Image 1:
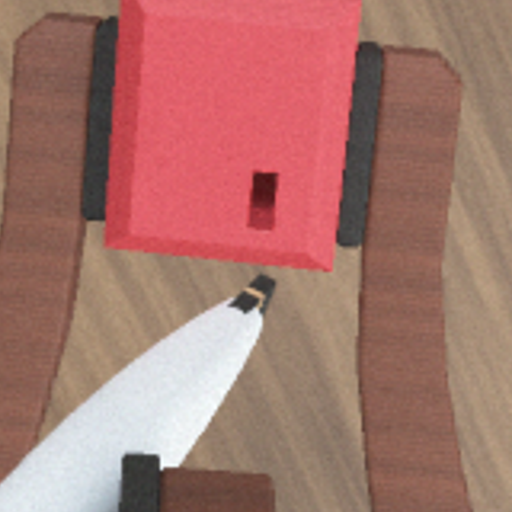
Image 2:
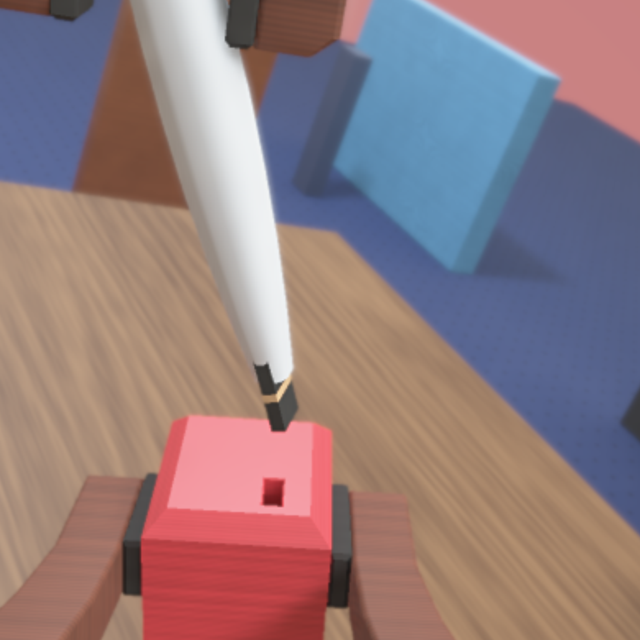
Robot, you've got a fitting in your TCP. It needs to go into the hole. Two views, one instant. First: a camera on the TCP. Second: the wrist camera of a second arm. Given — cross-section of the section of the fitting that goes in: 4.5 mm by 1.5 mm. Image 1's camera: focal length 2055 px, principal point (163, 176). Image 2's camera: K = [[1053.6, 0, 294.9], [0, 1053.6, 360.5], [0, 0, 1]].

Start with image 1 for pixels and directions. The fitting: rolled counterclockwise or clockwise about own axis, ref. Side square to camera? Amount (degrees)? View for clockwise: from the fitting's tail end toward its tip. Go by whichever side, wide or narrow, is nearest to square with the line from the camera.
19° counterclockwise

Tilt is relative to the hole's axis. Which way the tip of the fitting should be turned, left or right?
It should be turned to the left.

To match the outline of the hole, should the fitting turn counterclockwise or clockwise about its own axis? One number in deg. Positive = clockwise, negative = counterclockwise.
-15

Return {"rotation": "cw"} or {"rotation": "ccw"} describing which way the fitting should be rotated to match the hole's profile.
{"rotation": "ccw"}

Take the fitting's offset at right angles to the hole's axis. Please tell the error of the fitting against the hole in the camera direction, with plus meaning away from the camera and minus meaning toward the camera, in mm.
+4 mm

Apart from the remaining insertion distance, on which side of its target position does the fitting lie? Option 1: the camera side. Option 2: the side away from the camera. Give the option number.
2

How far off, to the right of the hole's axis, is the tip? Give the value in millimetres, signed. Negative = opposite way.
1

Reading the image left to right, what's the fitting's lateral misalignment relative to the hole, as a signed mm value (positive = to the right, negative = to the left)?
+1 mm
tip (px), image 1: (260, 300)
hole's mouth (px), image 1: (261, 201)
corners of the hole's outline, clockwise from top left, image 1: (251, 171), (277, 174), (271, 232), (246, 229)
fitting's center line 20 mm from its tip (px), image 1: (170, 396)
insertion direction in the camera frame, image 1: [0.10, -0.32, 0.94]
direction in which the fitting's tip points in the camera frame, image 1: [0.36, -0.28, 0.89]
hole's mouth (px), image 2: (273, 491)
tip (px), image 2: (285, 420)
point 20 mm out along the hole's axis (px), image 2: (281, 324)
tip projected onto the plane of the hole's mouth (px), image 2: (280, 514)
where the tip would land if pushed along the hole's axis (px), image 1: (268, 249)
